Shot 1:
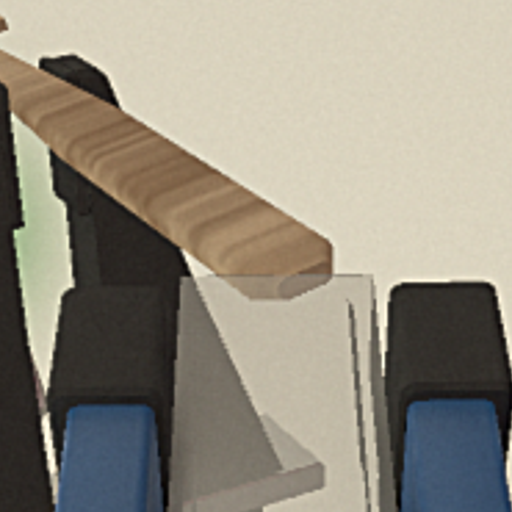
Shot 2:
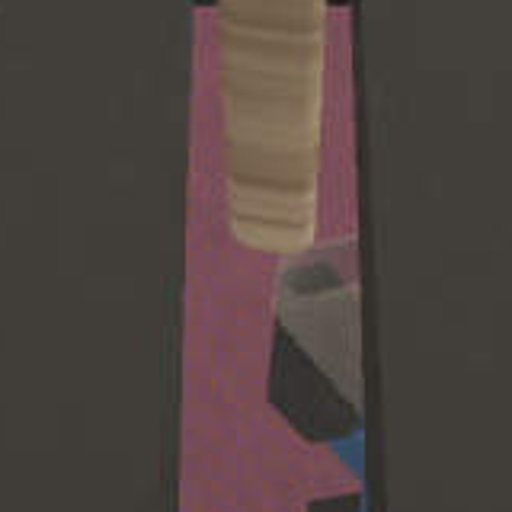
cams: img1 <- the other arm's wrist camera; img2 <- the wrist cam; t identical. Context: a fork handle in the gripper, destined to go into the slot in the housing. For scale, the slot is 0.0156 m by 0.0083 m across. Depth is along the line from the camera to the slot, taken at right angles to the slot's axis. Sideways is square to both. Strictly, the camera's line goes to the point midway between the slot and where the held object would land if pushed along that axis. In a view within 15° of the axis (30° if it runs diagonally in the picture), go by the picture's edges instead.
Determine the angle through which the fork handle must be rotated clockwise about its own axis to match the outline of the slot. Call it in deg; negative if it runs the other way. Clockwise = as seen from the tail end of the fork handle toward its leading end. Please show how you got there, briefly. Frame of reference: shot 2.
Across its leading end, its midline runs from (247, 239) to (296, 247)
Matched to the slot, that would run from (246, 243) to (296, 244)
So it's rolled about 8° clockwise
So: -8
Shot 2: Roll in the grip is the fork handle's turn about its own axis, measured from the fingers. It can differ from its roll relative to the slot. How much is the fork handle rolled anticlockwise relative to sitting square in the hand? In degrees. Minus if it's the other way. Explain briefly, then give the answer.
Across its leading end, its midline runs from (247, 239) to (296, 247)
Square in the fingers, that would run from (246, 243) to (296, 243)
So it's rolled about 10° clockwise
So: -10
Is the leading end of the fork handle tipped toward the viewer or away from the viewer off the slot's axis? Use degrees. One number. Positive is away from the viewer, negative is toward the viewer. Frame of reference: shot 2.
26
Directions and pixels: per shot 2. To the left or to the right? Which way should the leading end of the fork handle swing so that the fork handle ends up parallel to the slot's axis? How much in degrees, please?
right, 17 deg
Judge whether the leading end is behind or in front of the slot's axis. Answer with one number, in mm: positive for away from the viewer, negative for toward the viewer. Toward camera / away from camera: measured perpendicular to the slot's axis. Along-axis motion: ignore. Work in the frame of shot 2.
-1.6
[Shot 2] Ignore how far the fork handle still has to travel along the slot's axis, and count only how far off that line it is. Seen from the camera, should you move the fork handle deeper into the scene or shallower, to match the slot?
Deeper
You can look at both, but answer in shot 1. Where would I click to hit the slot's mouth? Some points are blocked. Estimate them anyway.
(277, 320)
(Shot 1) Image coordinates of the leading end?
(305, 280)
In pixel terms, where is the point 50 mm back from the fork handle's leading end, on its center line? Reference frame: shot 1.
(124, 156)
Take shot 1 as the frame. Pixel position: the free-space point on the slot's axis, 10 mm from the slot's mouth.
(276, 263)
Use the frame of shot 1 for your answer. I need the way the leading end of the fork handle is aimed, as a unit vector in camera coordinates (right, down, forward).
[0.47, 0.47, -0.75]
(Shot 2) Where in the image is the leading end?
(271, 243)
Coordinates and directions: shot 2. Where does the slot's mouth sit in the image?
(331, 266)
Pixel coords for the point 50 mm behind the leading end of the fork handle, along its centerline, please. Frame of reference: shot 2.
(271, 40)
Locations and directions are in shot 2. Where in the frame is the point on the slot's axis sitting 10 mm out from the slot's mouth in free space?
(301, 226)
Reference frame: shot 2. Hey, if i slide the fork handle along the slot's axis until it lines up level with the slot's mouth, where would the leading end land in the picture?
(310, 292)
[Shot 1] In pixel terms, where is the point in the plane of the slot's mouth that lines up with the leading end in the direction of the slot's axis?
(308, 350)
